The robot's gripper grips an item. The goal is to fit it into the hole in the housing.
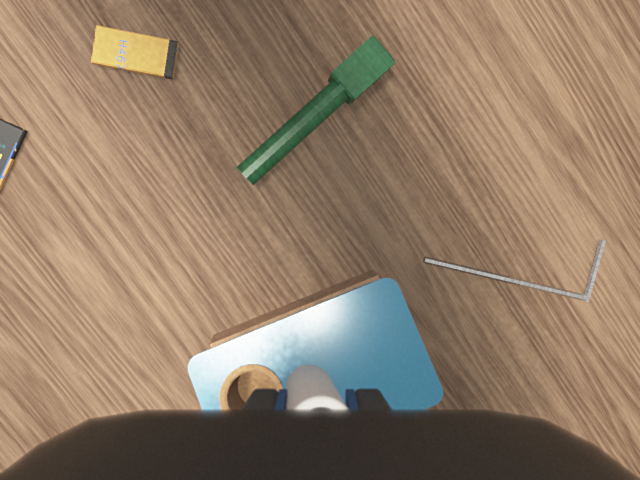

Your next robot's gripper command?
Swing the item's tail end 3° left, pivoting on its tip. Move the item 19 mm left and 4 mm toward the bottom of the picture. Then push it straight in.
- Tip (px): (308, 387)
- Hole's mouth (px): (251, 397)
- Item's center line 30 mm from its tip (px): (314, 406)
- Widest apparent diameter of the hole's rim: 51 px
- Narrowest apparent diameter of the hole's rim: 49 px
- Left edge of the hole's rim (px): (226, 397)
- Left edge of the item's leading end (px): (286, 387)
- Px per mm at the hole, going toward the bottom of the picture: 3.2
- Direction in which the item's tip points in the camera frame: [-0.06, 0.13, 0.99]
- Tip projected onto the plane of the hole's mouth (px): (309, 386)
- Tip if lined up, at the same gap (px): (250, 398)
